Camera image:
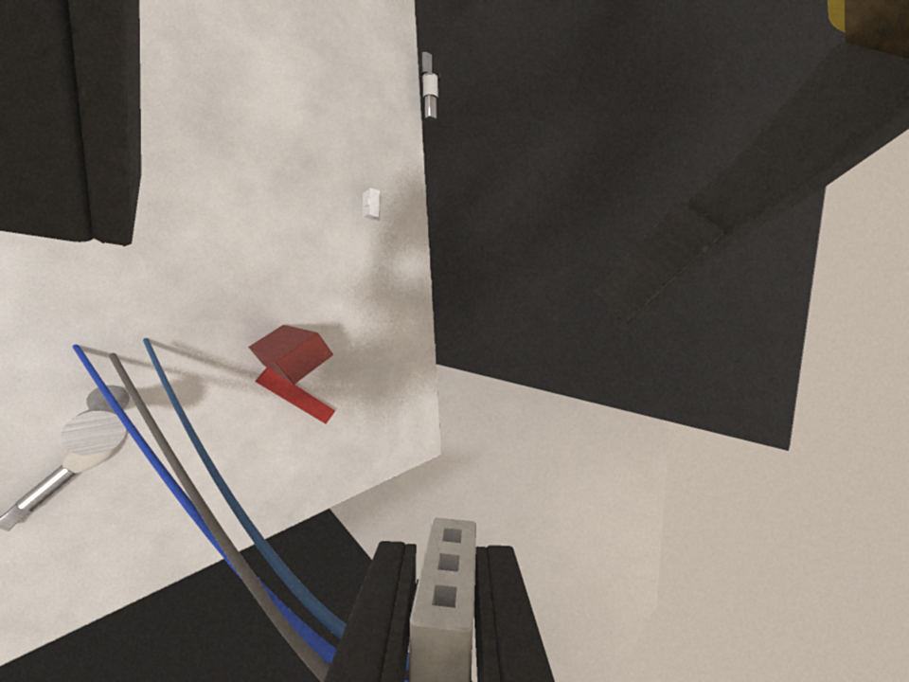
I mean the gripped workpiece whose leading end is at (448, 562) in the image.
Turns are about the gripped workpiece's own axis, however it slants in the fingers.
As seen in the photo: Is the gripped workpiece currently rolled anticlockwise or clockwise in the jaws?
clockwise
